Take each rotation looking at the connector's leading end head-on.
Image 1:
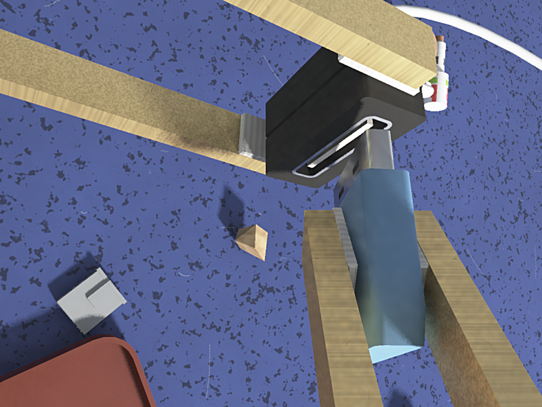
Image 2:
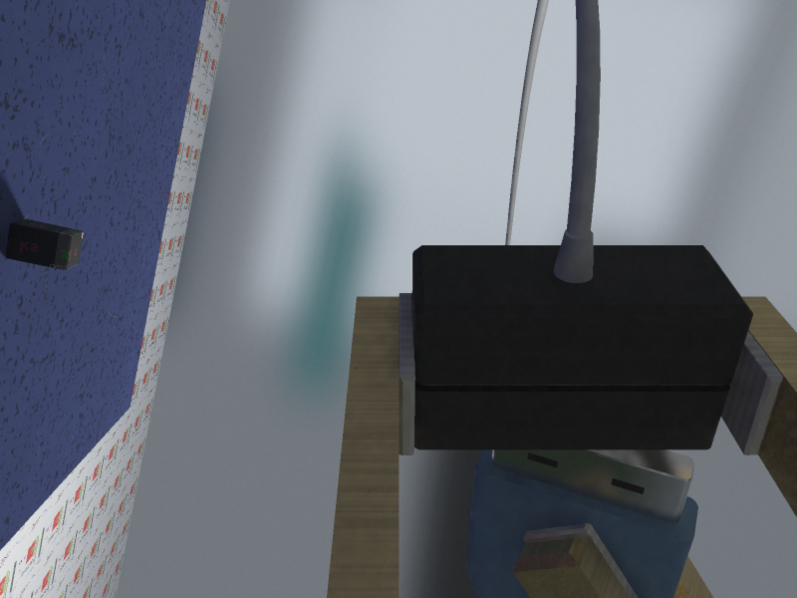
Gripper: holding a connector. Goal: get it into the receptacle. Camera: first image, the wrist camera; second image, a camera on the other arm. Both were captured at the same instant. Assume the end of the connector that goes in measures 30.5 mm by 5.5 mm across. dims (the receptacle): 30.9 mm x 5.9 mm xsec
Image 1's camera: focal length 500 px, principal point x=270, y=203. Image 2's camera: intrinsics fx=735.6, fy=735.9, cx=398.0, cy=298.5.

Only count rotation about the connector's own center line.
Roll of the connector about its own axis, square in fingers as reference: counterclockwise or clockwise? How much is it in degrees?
counterclockwise, 4°
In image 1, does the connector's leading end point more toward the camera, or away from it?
away
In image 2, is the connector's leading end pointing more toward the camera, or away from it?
toward
